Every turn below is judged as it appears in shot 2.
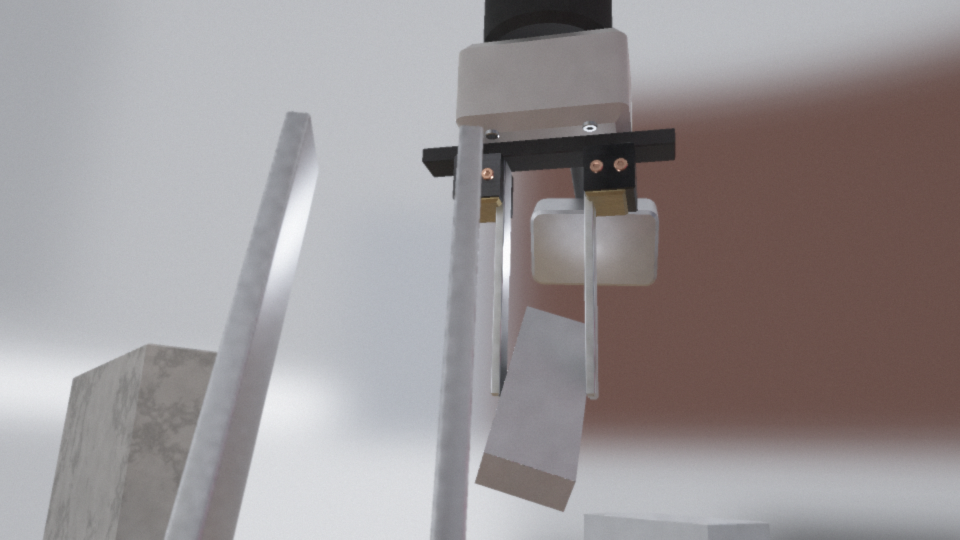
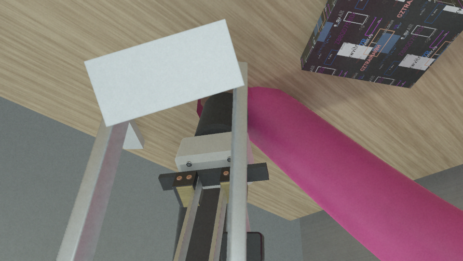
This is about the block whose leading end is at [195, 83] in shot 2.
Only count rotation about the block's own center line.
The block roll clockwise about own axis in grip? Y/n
No

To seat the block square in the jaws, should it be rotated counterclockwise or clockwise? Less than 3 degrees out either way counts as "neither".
Clockwise
